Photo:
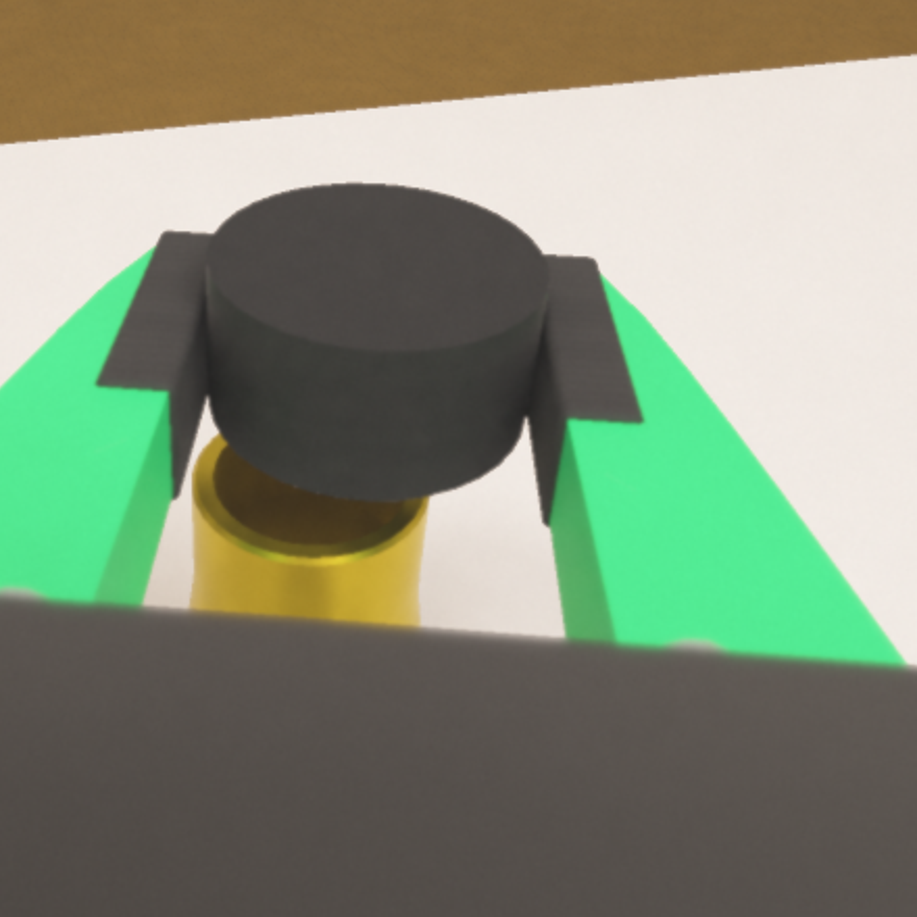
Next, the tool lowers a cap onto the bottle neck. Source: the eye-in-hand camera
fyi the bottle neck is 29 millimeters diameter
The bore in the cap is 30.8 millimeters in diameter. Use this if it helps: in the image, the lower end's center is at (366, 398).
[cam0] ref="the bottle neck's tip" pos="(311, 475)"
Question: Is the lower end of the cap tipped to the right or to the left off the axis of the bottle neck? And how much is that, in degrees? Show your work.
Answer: Lower end at (366, 398)
10 mm back along its center line: (372, 323)
If it were straight, that would be at (372, 324)
The difference has a component of 0.1 px to the left
At about 9.27 px/mm, that's 0.1 / 9.27 = 0.0 mm
Its back end leans asin(0.0 / 10) = 0° that way
Final answer: 0 deg
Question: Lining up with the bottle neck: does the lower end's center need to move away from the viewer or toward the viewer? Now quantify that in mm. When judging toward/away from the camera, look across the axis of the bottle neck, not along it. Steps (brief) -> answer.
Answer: Lower end at (366, 398), bottle neck at (311, 475)
Gap along the axis ≈ 13.7 mm
Pushed straight on, it lands at (359, 489)
Its miss has a component of 11.1 px toward the viewer
Scale that way ≈ 5.53 px/mm
Offset = 11.1 / 5.53 = 2.0 mm
Final answer: away, 2.0 mm
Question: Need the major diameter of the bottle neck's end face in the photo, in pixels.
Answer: 230 px
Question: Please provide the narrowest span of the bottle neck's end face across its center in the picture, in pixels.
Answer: 152 px
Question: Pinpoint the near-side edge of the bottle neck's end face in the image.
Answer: (303, 557)
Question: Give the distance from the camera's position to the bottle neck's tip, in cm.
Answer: 14.1 cm
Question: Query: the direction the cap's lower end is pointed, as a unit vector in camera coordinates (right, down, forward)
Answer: [-0.04, 0.83, 0.55]
